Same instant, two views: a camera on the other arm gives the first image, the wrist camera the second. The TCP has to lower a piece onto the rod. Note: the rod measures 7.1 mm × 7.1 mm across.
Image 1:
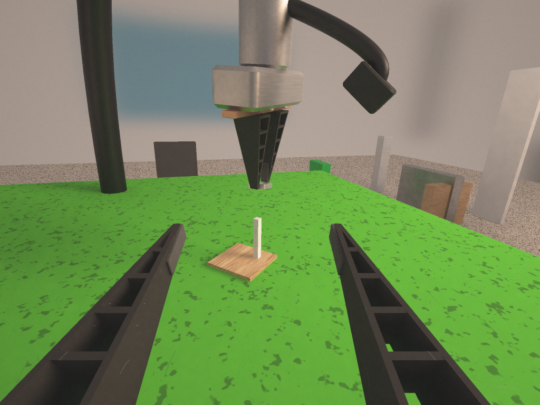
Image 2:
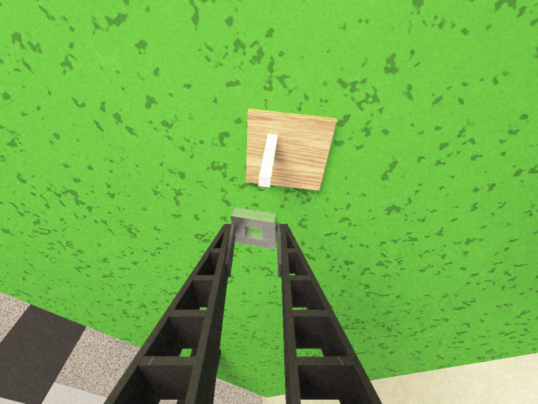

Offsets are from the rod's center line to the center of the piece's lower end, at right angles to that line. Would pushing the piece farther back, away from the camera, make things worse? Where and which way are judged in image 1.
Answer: No
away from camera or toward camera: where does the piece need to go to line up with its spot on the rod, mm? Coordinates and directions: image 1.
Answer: away from camera, 2 mm
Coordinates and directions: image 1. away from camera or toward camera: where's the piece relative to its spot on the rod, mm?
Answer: toward camera, 2 mm
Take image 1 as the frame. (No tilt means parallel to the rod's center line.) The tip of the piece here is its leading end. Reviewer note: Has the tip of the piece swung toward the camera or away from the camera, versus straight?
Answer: The tip has swung 9° toward the camera.
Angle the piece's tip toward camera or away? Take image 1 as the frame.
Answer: away
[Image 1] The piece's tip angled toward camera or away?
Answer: toward
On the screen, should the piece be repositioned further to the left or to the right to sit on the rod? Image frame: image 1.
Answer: It should be repositioned further to the left.
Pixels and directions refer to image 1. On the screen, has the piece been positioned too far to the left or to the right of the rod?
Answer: It has been positioned too far to the right.
